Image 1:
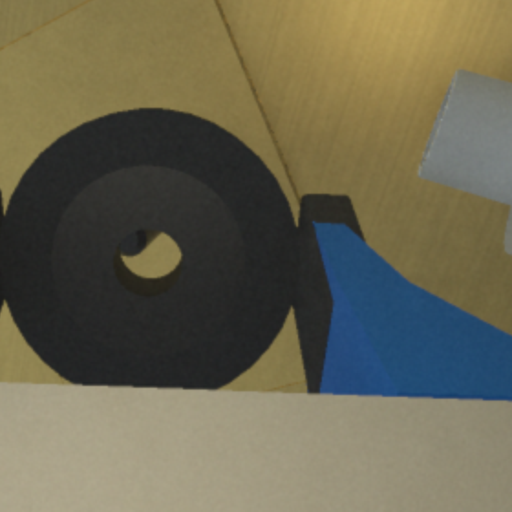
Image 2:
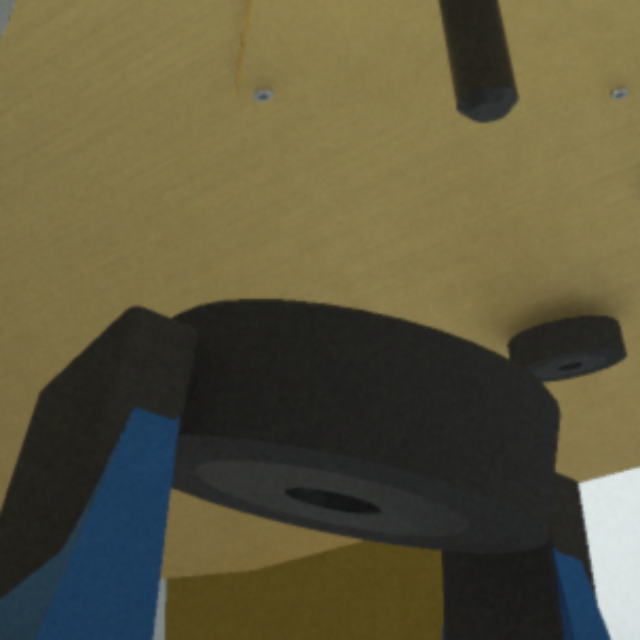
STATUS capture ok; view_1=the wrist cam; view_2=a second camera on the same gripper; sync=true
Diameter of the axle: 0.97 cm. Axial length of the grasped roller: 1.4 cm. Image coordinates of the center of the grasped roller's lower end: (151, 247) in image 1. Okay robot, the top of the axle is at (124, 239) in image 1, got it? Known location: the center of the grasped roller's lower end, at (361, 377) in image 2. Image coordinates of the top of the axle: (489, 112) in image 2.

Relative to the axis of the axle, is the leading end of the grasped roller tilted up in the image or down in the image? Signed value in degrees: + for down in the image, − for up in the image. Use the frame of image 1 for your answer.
9

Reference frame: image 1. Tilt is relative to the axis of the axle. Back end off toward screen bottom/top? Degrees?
Toward screen top, 9°

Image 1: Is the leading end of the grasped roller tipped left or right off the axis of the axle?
left

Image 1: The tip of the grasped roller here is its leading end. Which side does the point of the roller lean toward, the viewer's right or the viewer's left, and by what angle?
The viewer's left, 17°

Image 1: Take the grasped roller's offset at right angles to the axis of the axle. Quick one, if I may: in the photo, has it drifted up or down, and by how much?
Up, 12.2 mm

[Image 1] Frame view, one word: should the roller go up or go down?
down
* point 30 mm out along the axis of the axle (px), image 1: (71, 285)
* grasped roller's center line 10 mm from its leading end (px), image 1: (148, 258)
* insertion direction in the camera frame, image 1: [0.34, -0.35, 0.88]
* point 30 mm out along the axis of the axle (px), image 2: (527, 311)
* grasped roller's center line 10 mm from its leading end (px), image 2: (341, 464)
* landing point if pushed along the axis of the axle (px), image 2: (339, 123)
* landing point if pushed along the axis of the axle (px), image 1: (204, 196)

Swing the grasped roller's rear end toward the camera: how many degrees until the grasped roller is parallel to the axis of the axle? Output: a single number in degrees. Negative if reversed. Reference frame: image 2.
-5

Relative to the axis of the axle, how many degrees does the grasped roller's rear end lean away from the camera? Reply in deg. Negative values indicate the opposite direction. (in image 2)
-5
